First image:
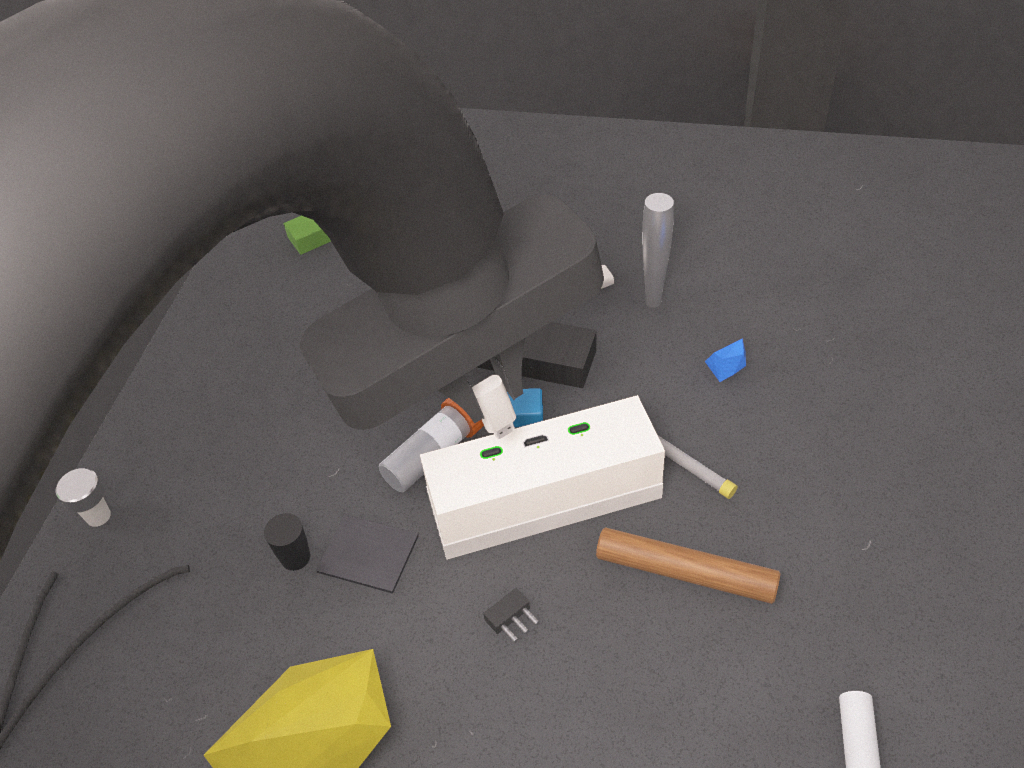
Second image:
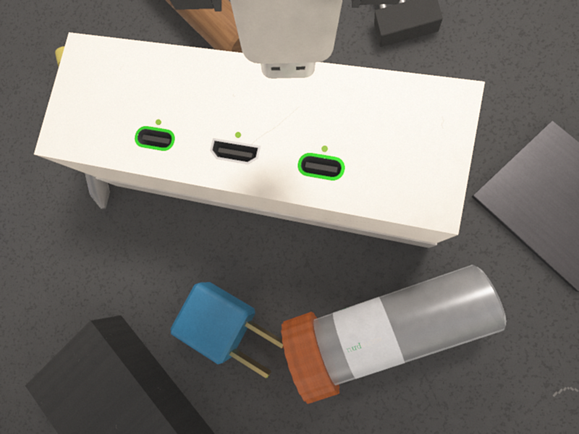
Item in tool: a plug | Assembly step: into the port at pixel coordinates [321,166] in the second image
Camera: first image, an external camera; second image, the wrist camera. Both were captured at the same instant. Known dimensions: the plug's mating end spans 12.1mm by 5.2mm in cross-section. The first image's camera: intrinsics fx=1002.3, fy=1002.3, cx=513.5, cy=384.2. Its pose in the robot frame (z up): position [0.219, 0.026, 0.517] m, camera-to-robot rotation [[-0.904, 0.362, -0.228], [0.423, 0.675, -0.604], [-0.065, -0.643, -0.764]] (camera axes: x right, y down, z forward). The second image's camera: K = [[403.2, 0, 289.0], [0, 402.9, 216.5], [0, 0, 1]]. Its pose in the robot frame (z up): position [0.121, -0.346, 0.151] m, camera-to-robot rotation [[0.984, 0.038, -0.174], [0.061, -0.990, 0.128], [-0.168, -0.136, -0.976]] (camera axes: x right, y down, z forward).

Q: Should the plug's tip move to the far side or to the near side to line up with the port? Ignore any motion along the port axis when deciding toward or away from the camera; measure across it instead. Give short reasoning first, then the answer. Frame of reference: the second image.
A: The second image: bottom at [288, 67], port at [321, 166]
The first image: bottom at [504, 432], port at [491, 452]
Let g be the gap along the axis, d the offset away from the second image's camera, and s the offset to the right in the second image
s ≈ 0.3 mm
In the second image it looks 23.3 mm out along the axis: 0.27 g + 0.96 d = 23.3
In the first image it looks 10.3 mm out along the axis: 0.6 g - 0.62 d - 0.51 s = 10.3
Solving: g = 32.9 mm, d = 15.0 mm
Final answer: near side
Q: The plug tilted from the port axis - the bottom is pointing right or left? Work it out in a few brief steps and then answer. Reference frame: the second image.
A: Bottom at [288, 67]
20 mm back along its center line: [286, 13]
If it were straight, that would be at [268, 11]
The difference has a component of 16.6 px right
At about 5.73 px/mm, that's 16.6 / 5.73 = 2.9 mm
Its top leans asin(2.9 / 20) = 8° that way, so its bottom points left
Final answer: left
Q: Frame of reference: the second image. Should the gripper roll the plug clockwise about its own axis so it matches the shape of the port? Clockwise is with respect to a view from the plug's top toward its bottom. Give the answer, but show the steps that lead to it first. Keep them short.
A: Across its bottom, its midline runs from [261, 68] to [314, 67]
Matched to the port, that would run from [262, 62] to [314, 73]
So it's rolled about 14° counterclockwise
Final answer: yes
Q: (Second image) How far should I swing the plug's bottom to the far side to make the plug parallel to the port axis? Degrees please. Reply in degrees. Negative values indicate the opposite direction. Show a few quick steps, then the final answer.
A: Bottom at [288, 67]
20 mm back along its center line: [286, 13]
If it were straight, that would be at [268, 11]
The difference has a component of 7.2 px to the near side
At about 5.06 px/mm, that's 7.2 / 5.06 = 1.4 mm
Its top leans asin(1.4 / 20) = 4° that way, so its bottom points to the far side
Final answer: -4
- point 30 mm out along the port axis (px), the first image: [487, 421]
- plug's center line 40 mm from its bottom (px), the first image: [488, 391]
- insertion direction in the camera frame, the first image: [0.06, 0.64, 0.76]
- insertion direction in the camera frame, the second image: [0.17, 0.14, 0.98]
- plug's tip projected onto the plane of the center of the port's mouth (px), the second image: [306, 121]
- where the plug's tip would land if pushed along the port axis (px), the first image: [508, 466]
